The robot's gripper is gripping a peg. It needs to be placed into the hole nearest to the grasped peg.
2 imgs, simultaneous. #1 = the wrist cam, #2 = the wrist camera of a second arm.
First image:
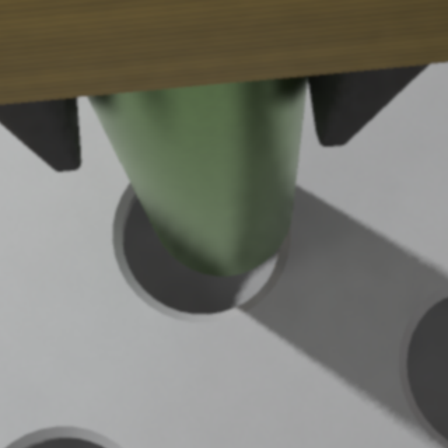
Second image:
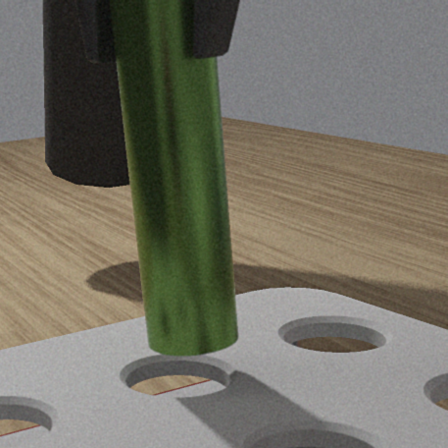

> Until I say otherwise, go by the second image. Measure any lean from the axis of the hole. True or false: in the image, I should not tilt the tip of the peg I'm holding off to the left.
False
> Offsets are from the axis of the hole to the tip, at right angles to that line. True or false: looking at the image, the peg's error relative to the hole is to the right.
True
